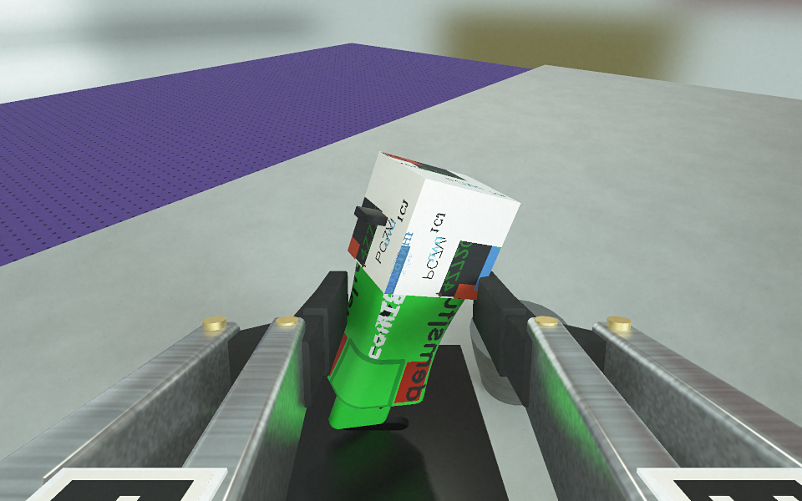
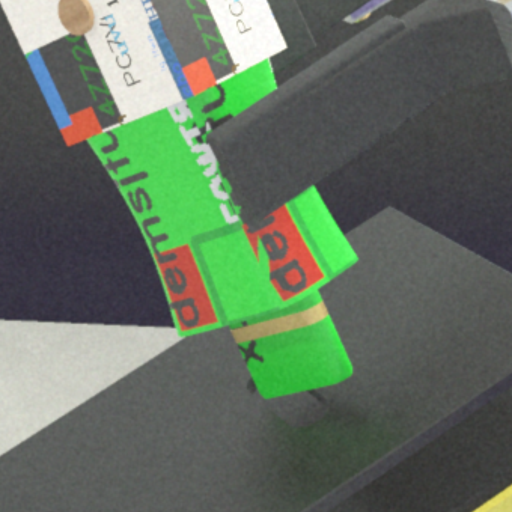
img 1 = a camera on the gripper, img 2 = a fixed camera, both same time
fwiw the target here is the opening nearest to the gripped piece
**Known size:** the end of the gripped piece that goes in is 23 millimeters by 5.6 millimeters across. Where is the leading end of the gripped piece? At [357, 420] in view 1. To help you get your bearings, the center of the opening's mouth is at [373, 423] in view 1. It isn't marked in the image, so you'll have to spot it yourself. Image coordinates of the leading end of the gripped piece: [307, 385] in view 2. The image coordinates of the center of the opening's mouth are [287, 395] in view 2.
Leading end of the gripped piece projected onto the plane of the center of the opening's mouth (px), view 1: [357, 428]
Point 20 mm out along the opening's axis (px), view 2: [247, 313]

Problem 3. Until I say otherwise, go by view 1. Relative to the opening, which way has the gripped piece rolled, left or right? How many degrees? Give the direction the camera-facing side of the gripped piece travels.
30.1 deg right
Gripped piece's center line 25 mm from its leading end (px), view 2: [253, 266]

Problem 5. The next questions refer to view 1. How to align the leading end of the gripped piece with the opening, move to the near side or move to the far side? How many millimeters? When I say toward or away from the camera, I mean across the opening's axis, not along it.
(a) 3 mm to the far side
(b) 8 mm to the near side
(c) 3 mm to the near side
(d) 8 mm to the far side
a
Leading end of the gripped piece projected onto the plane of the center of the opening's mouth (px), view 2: [313, 397]

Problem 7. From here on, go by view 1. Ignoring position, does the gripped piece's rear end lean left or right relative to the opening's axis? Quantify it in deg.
18.1 deg right

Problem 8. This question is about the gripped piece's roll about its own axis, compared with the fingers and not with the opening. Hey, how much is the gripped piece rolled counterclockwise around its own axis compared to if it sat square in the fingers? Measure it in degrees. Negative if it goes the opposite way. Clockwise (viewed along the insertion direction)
29.1
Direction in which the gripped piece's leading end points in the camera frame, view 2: [0.41, 0.89, 0.17]
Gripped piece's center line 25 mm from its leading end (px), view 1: [378, 364]
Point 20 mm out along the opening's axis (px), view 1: [373, 373]
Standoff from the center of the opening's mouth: 3 mm

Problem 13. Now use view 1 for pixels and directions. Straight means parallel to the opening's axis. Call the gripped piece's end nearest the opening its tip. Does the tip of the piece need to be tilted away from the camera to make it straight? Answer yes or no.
no

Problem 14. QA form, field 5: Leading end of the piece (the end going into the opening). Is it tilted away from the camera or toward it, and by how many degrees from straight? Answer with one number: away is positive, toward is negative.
7.8°
